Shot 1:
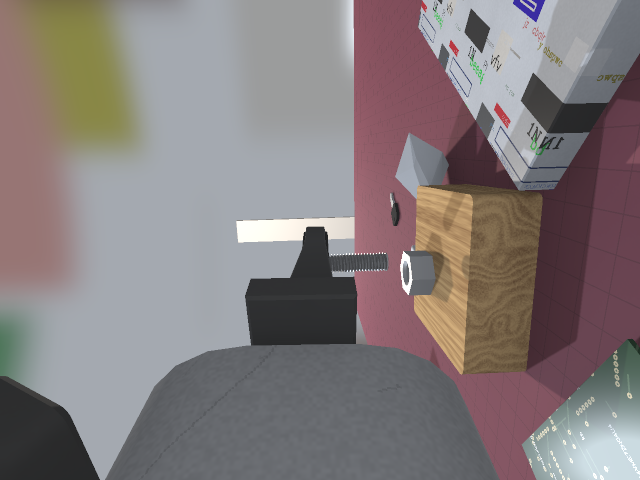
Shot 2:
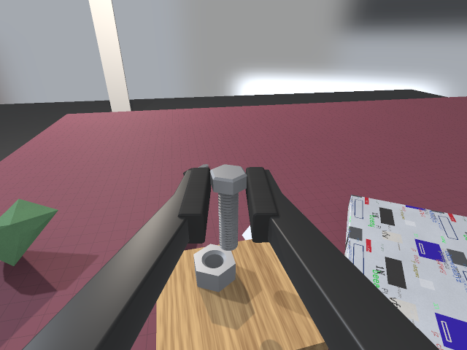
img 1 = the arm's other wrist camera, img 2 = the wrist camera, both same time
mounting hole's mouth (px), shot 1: [405, 272]
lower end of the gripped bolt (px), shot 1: [386, 261]
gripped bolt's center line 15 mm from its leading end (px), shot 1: [358, 262]
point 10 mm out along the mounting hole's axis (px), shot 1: [387, 273]
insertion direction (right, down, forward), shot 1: [1.00, -0.03, 0.03]
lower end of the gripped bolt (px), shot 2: [228, 244]
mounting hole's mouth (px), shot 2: [214, 258]
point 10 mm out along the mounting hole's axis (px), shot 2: [213, 244]
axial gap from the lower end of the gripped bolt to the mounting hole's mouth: 11.1 mm
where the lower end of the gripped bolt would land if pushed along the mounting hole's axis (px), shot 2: [228, 260]
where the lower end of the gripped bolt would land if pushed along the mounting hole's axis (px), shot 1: [407, 260]
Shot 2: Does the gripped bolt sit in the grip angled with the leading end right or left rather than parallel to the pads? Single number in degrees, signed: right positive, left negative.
0
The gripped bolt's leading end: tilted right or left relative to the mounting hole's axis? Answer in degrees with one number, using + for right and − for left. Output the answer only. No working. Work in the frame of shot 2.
0
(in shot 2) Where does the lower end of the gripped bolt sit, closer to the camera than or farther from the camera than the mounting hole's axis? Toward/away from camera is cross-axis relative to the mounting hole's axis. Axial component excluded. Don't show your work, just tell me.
closer
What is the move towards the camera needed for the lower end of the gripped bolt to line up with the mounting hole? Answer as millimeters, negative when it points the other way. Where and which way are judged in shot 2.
-1.7
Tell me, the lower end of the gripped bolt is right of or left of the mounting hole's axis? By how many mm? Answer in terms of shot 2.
8.0 mm right
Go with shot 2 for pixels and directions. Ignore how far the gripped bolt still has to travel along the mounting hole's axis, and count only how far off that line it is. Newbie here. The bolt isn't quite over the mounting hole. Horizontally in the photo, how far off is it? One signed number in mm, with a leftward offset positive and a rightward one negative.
-8.0 mm
